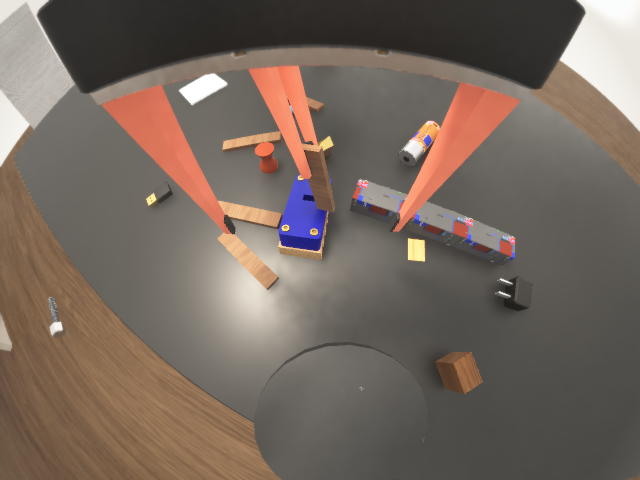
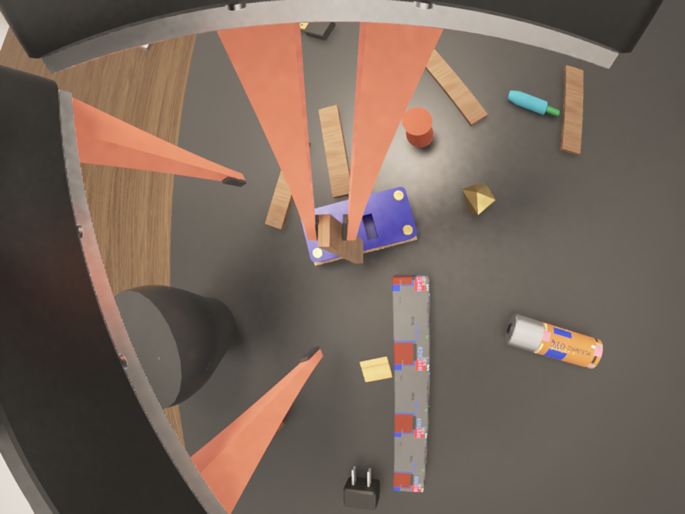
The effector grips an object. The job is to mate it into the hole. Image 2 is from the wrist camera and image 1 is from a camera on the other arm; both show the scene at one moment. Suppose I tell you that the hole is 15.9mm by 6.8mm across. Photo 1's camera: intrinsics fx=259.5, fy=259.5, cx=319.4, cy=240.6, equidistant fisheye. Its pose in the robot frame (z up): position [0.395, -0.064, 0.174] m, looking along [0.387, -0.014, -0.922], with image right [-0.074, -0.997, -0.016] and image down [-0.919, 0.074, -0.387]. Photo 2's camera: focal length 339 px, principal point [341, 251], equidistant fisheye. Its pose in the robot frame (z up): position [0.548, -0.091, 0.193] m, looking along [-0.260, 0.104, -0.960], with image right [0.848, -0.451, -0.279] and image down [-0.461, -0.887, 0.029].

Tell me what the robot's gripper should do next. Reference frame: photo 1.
Tilt the object's back end 10° right and 7° farther from the camera, pivoting on its tip. Turn it 13° counterclockwise, as seen from its back end. Shift the object 12.2 mm left and 12.3 mm farther from the camera. Then guide it straight in.
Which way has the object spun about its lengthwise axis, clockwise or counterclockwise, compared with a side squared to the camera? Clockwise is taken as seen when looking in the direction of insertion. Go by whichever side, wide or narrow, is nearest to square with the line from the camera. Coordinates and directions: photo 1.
Clockwise
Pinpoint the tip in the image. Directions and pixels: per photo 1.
[326, 208]
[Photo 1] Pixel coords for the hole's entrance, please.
[312, 198]
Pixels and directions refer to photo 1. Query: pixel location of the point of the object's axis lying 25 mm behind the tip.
[321, 189]
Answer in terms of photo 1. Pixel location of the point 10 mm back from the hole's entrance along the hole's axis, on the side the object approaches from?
[311, 190]
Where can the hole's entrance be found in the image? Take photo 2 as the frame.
[369, 226]
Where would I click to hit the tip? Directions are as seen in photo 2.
[359, 252]
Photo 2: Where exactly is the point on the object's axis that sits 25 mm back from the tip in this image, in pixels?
[349, 245]
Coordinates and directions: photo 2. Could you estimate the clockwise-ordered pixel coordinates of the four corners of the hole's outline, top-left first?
[361, 215], [371, 213], [378, 237], [367, 240]
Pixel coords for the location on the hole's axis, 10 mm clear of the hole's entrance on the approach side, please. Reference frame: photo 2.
[369, 225]
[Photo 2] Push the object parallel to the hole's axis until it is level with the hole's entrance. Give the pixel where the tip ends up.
[359, 252]
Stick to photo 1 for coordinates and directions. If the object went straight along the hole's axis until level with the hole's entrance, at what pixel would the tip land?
[326, 209]
